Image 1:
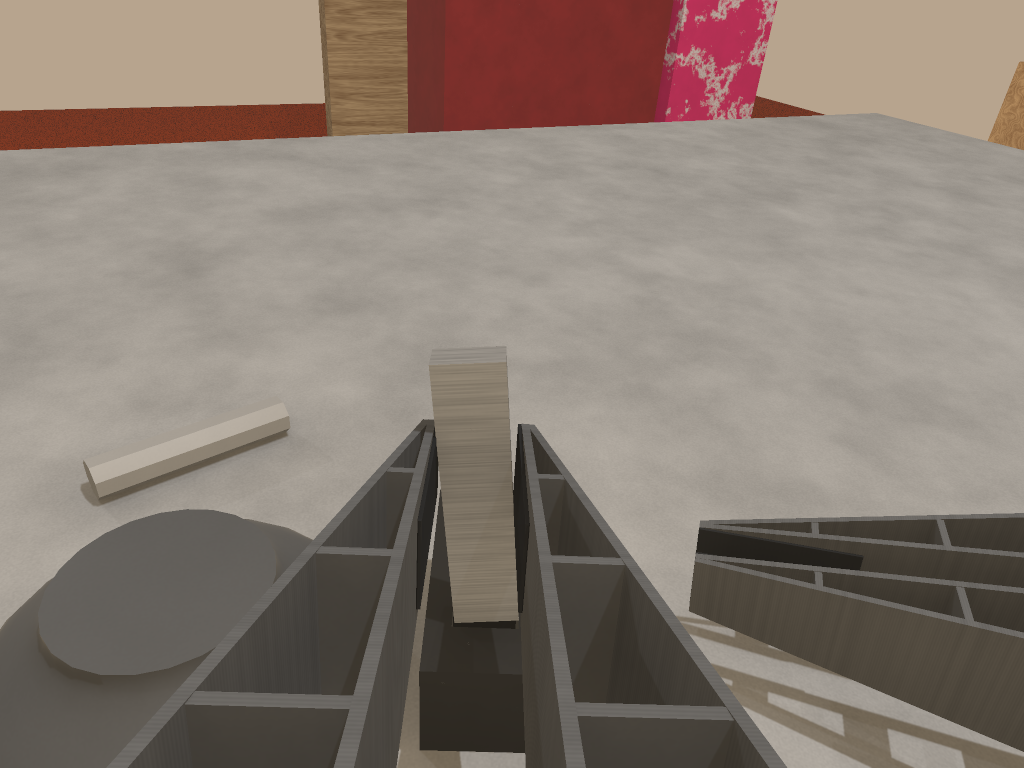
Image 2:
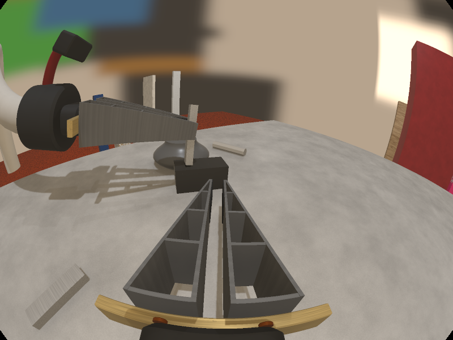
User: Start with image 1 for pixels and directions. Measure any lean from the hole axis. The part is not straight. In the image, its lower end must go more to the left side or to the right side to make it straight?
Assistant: left
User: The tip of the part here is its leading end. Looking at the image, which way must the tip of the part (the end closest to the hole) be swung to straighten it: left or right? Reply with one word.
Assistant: left
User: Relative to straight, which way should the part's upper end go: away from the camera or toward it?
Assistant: Its upper end should go toward the camera.
